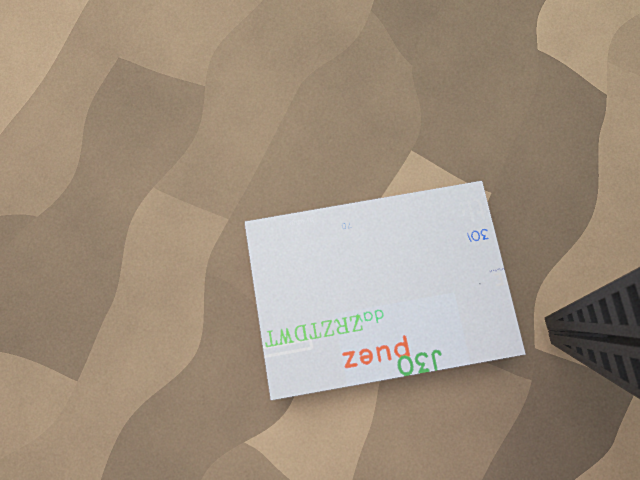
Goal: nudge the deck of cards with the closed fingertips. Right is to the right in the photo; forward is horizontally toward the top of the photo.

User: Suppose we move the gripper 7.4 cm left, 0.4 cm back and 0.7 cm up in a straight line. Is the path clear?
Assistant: No.
